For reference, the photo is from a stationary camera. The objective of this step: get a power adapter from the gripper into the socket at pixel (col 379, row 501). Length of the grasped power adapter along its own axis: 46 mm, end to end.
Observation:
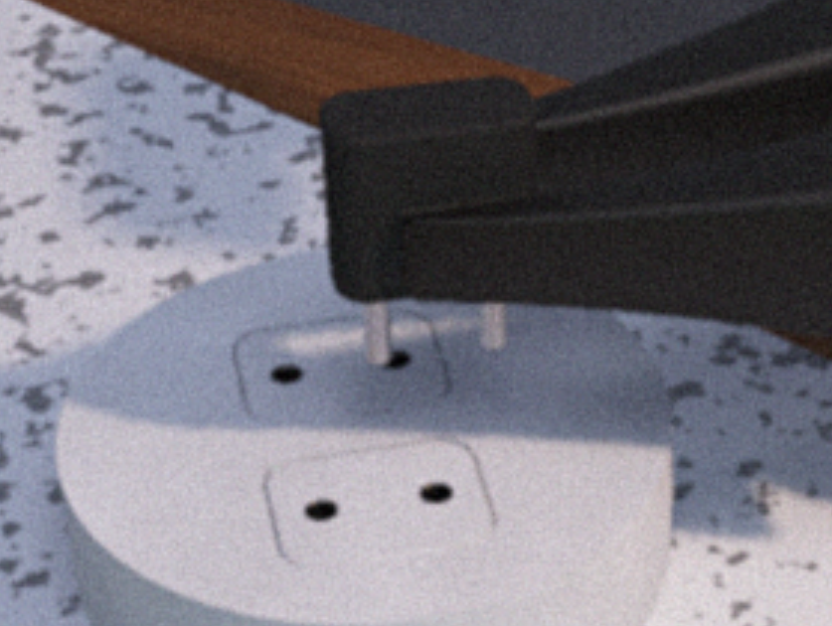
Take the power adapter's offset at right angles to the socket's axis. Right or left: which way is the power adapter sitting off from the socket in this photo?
right
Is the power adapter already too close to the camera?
No
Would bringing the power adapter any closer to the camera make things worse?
No
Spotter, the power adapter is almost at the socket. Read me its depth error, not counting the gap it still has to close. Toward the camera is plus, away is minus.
-10.8 mm
